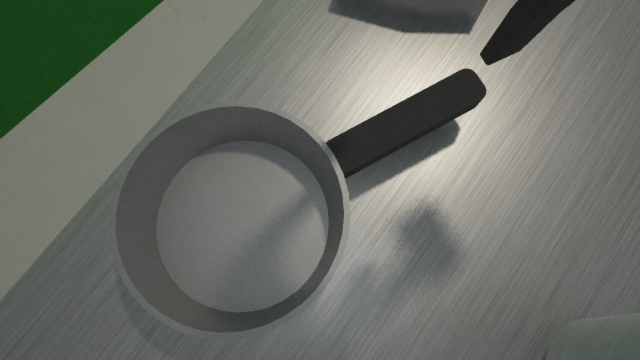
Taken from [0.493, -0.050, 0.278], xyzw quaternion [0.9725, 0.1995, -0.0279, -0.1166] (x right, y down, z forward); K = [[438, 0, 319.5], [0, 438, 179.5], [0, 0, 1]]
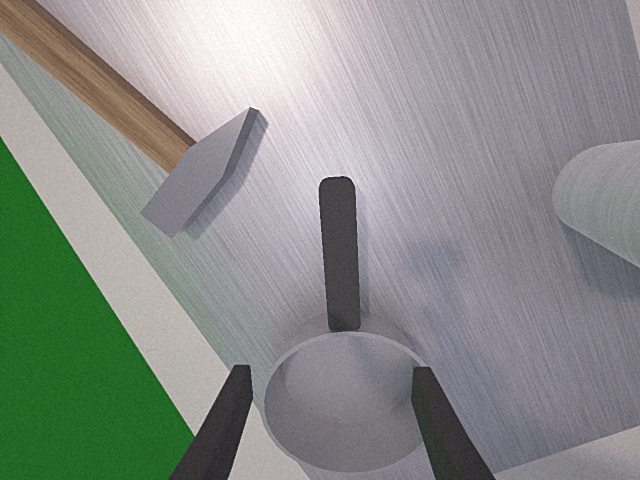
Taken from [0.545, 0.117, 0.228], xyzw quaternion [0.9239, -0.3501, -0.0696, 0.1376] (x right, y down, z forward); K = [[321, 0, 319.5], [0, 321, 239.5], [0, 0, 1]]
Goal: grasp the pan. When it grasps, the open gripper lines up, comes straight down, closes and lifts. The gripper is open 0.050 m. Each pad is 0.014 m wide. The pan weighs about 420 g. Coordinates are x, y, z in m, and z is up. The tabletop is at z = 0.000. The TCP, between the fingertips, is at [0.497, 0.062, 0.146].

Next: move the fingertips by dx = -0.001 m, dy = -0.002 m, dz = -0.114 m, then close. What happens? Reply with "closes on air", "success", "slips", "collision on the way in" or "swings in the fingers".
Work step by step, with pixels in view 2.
Open fingertips: [293, 259] and [370, 259]
Their height above the table: 0.032 m
Way in: clear.
The fingers overlap it by 0.007 m from their tips.
Width at the pads: 0.022 m
Once gripped, the pads press on it about 5° from head-on.
Weight: about 420 g
Center of mass: [347, 374], 0.106 m horizontally from the middle of where it's gripped
That's more twist than the pads can resist.
Answer: swings in the fingers
